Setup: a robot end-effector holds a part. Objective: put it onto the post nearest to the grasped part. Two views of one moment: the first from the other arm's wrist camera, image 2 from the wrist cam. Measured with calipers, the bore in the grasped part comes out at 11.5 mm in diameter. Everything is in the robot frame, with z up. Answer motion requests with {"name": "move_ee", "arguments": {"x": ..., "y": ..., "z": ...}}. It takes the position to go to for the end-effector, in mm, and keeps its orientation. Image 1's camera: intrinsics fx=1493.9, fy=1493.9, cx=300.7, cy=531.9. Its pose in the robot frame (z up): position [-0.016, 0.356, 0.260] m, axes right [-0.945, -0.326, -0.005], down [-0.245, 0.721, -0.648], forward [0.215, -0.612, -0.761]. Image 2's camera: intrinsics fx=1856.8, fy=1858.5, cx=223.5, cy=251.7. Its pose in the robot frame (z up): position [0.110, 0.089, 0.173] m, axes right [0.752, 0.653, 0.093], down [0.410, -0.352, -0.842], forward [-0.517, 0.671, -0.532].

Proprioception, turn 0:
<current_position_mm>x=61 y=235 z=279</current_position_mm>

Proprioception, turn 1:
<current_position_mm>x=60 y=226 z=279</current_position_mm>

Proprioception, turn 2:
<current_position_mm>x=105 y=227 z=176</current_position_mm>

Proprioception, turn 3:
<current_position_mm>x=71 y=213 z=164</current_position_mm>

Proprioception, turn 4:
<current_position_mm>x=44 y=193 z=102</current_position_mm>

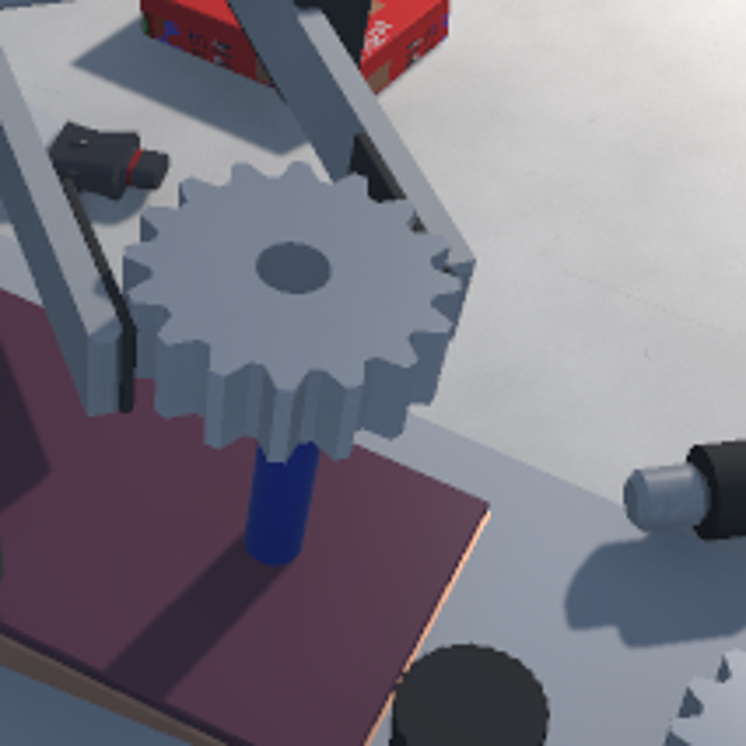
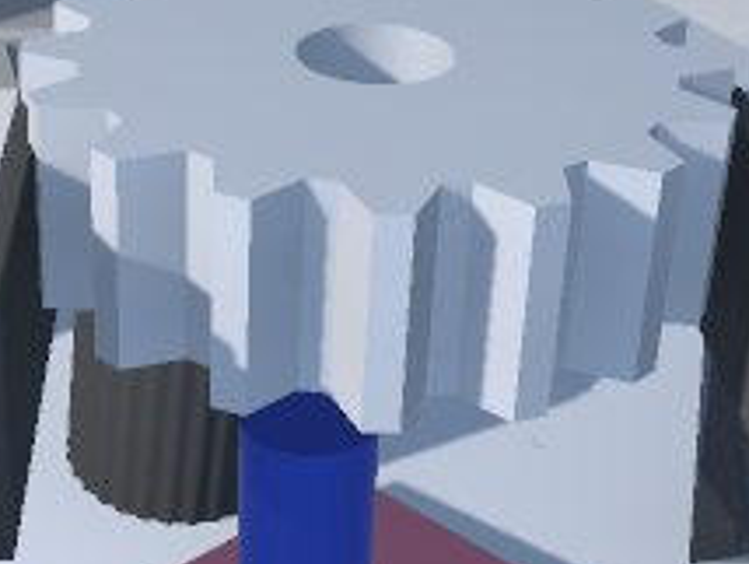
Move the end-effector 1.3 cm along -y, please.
{"name": "move_ee", "arguments": {"x": 44, "y": 180, "z": 102}}

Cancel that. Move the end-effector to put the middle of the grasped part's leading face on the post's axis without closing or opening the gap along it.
{"name": "move_ee", "arguments": {"x": 41, "y": 191, "z": 102}}

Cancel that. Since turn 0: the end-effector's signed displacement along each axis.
x=-17 y=-42 z=-177
